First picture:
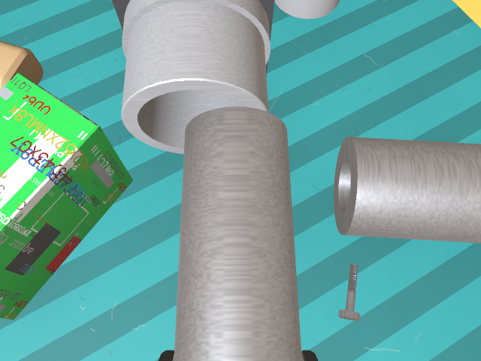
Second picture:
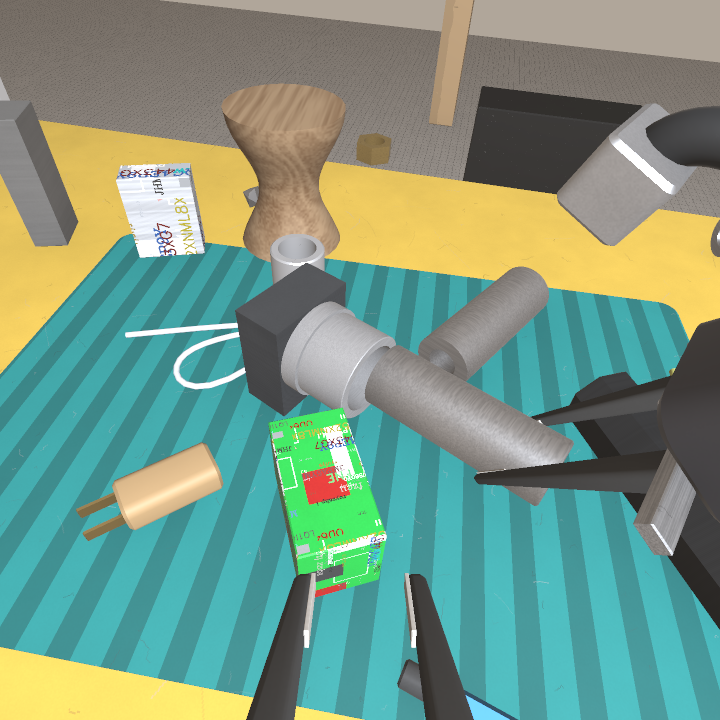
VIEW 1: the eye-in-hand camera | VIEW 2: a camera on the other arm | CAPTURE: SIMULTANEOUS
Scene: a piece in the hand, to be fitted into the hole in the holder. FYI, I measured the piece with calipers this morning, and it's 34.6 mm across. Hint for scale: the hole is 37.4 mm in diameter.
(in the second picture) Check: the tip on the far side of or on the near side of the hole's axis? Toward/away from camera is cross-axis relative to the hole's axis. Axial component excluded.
far side

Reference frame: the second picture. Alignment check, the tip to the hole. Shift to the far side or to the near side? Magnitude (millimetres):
near side, 13.6 mm

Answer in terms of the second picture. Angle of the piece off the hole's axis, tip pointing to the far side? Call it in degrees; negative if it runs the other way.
1.3

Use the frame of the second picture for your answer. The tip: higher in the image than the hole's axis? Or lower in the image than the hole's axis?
higher
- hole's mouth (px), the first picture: (196, 123)
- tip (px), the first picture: (236, 134)
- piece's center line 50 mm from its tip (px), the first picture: (237, 284)
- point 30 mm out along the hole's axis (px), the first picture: (195, 211)
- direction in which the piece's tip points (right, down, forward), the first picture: [-0.01, -0.92, 0.40]
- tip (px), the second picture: (384, 374)
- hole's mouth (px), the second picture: (370, 378)
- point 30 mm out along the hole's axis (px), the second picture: (419, 407)
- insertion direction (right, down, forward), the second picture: [-0.79, -0.46, 0.39]
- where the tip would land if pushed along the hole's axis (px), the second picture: (383, 373)
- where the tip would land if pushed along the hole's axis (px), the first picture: (236, 133)
